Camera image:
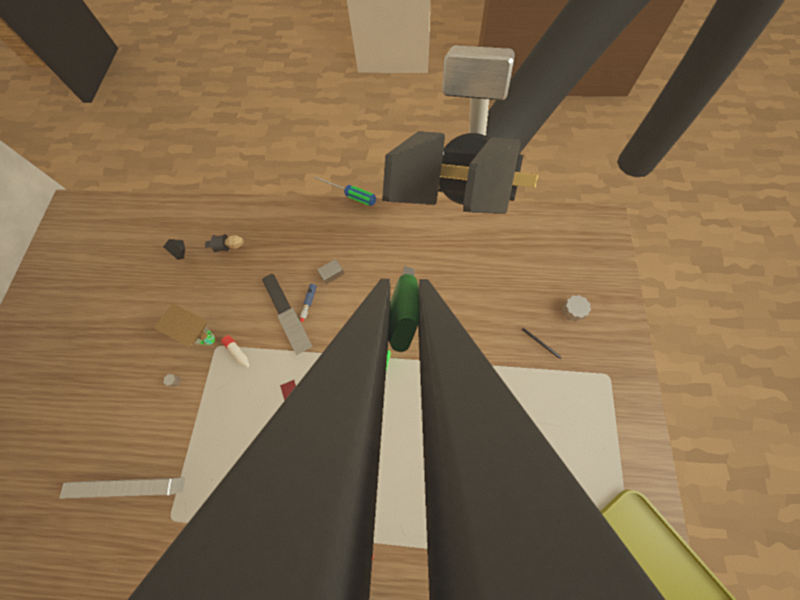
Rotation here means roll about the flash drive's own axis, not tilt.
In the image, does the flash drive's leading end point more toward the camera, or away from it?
Away
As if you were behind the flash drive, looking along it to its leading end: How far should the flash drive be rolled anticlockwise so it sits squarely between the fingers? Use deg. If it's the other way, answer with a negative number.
18
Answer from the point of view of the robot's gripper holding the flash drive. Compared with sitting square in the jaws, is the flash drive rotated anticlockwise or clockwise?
Clockwise
